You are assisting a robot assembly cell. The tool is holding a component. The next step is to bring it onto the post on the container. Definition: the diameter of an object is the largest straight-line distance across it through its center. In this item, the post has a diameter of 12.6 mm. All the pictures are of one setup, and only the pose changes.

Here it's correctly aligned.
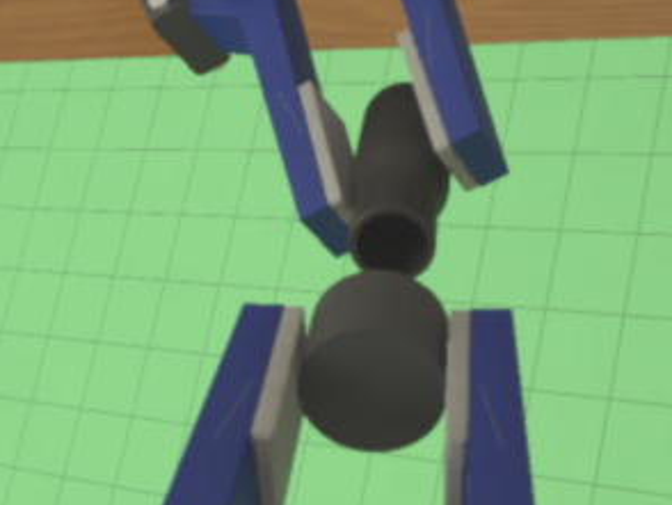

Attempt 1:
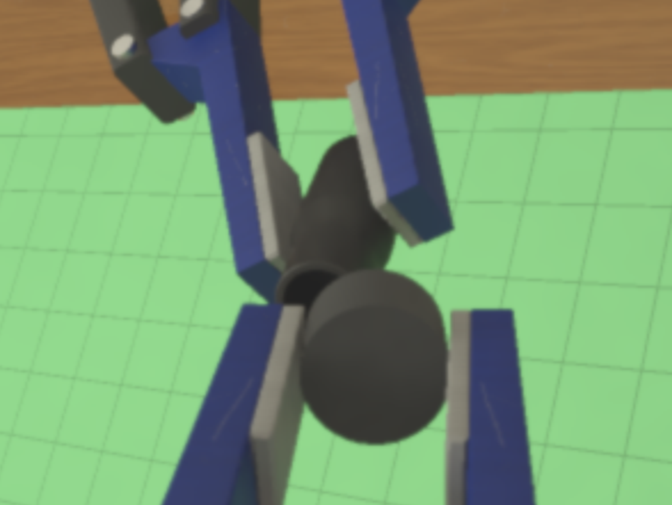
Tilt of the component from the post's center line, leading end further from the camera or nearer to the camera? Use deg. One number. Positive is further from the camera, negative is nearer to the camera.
11

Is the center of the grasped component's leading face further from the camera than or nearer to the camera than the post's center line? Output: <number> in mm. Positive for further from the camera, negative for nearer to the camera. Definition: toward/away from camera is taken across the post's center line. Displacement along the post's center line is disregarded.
-5

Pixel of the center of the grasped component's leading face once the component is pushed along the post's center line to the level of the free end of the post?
(388, 288)

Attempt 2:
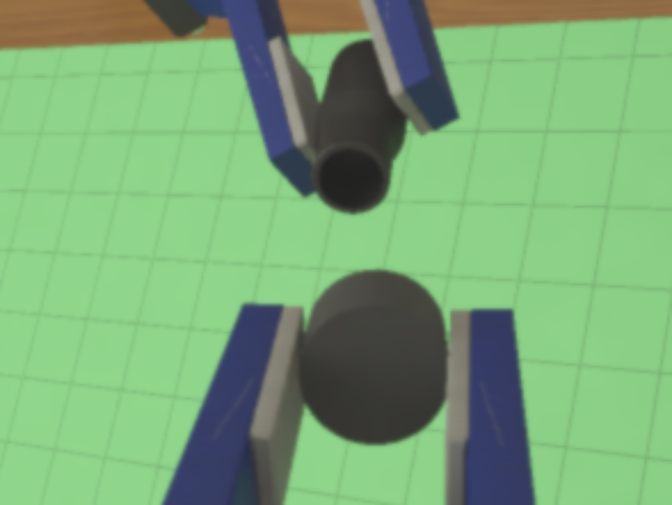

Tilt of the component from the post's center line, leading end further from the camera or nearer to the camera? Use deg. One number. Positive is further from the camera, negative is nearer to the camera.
12

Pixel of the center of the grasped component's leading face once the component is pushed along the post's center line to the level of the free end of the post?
(395, 183)

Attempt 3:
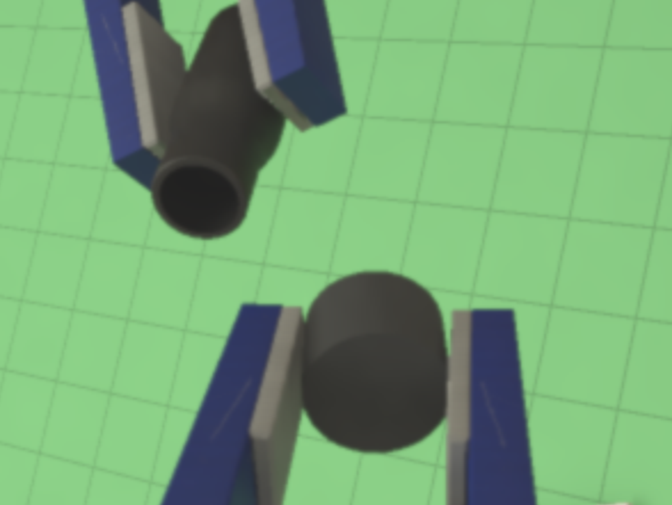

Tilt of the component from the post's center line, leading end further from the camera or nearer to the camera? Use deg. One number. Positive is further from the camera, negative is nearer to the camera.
6

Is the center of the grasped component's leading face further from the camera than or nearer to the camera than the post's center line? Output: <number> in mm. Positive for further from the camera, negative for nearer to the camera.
5

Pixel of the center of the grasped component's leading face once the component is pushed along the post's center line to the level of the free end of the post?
(381, 276)

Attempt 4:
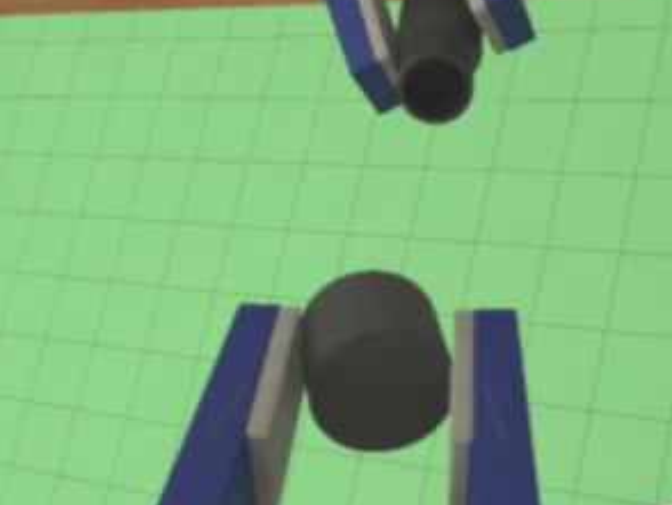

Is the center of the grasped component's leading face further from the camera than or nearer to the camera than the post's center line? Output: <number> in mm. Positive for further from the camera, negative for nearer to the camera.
11

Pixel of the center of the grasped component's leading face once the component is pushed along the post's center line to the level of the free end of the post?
(395, 146)

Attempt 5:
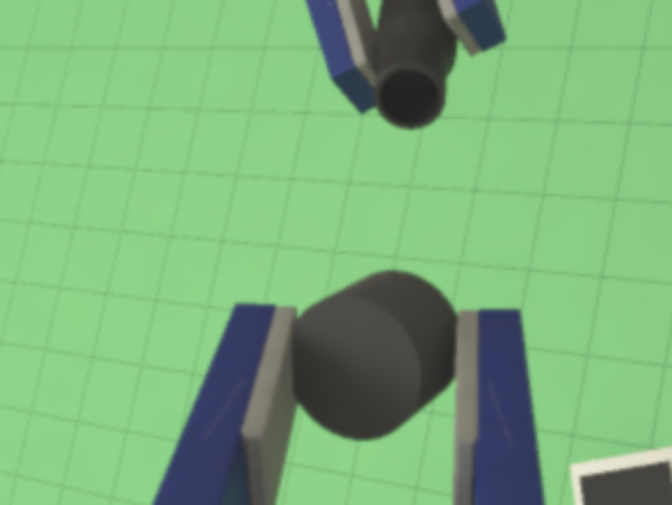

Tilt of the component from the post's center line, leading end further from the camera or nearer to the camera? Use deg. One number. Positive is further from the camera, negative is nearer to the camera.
17

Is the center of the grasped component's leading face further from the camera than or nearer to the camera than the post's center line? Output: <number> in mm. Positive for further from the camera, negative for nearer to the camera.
0

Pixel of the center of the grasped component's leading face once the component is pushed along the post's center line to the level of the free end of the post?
(422, 100)

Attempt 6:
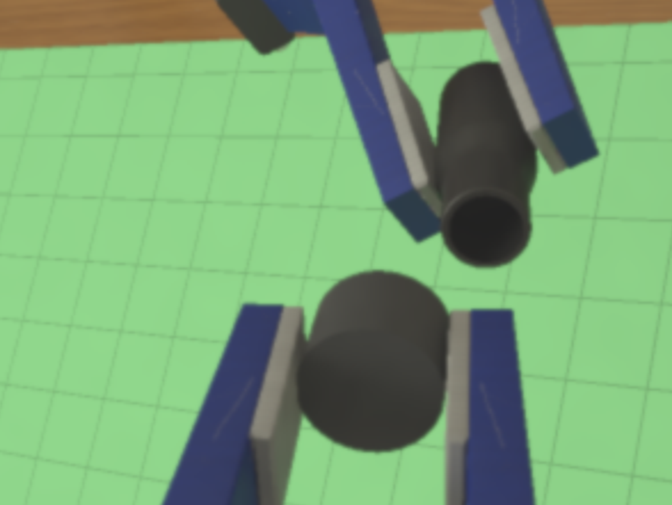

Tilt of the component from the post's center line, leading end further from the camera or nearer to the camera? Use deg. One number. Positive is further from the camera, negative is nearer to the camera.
0

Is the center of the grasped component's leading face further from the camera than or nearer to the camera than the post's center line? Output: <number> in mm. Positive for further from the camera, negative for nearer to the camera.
6

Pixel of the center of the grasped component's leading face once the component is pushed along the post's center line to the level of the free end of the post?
(392, 260)

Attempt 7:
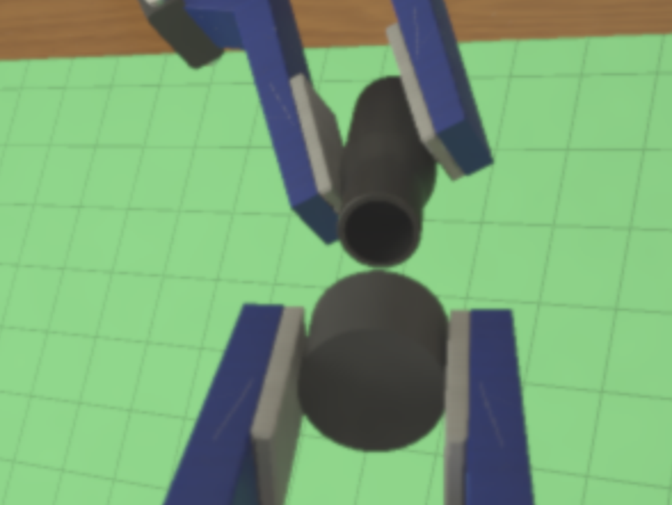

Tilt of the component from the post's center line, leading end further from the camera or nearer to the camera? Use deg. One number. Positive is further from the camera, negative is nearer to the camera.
0

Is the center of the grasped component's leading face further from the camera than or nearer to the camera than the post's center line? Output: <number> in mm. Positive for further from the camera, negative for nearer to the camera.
-1

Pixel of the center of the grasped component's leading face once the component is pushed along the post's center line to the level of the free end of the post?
(394, 225)
